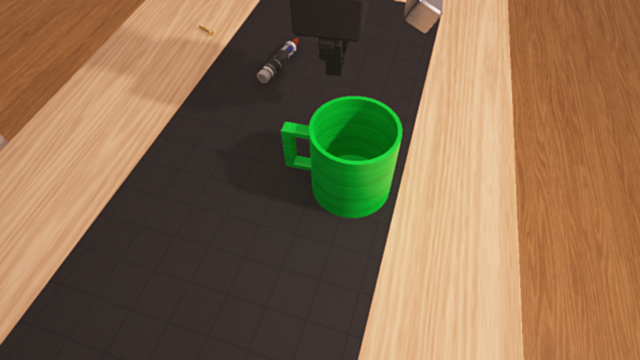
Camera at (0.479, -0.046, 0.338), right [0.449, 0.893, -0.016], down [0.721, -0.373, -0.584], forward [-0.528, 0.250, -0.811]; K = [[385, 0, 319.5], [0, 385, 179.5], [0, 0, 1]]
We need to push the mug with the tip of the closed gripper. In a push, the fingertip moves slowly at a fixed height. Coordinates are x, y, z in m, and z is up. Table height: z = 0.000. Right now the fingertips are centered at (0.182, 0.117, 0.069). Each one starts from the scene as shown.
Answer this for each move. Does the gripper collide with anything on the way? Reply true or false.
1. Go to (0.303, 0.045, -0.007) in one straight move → true
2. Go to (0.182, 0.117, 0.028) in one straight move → false
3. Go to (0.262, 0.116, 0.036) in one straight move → true
